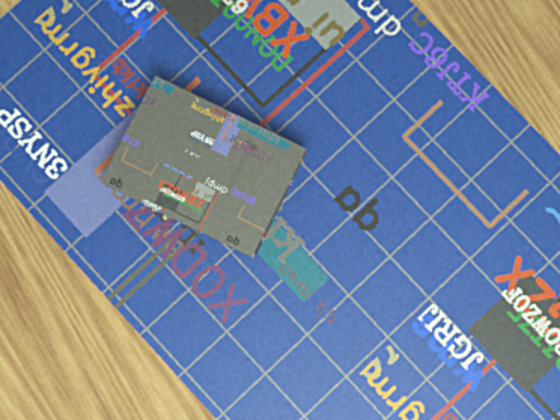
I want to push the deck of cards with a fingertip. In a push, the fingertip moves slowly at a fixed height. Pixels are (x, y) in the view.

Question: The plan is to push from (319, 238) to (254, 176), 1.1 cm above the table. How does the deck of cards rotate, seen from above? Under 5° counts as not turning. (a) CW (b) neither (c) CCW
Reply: c
